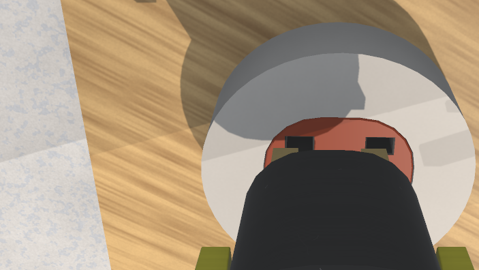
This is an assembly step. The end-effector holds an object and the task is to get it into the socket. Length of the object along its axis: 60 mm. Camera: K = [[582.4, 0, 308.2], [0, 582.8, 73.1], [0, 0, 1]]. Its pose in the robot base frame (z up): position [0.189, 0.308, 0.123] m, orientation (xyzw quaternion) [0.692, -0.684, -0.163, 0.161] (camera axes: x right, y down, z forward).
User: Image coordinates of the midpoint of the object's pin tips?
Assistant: (328, 188)

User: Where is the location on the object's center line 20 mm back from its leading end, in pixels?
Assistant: (330, 232)

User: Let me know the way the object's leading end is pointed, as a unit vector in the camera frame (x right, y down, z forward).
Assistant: [0.01, -0.31, 0.95]

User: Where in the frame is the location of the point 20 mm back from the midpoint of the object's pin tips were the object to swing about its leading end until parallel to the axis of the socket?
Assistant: (331, 242)

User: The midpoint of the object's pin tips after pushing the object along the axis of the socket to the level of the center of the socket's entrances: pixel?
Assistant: (327, 159)

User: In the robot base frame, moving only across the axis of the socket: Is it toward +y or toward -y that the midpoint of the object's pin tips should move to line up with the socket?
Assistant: -y

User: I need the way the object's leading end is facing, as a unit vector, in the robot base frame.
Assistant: [-0.14, -0.01, -0.99]

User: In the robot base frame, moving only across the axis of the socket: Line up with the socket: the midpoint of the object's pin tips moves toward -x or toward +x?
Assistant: -x

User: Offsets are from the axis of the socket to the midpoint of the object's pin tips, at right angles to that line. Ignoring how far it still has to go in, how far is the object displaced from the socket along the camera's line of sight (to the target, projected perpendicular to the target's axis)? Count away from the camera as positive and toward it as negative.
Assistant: -5.2 mm

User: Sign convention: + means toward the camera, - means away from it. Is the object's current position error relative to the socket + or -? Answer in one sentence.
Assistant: The error is +.

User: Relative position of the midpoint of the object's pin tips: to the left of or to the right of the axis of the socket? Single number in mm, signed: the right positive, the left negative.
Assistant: -2.8

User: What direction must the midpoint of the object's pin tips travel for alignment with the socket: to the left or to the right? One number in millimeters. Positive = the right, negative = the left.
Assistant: 2.8

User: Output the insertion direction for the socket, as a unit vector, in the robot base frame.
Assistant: [0.00, 0.00, -1.00]

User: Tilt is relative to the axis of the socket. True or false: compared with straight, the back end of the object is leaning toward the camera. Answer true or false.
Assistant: true

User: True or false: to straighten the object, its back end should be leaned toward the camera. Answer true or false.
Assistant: false

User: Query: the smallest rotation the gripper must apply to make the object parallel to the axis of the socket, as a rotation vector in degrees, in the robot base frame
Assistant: [0, -8, 0]

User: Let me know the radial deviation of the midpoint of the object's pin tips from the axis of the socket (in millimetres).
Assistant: 5.9
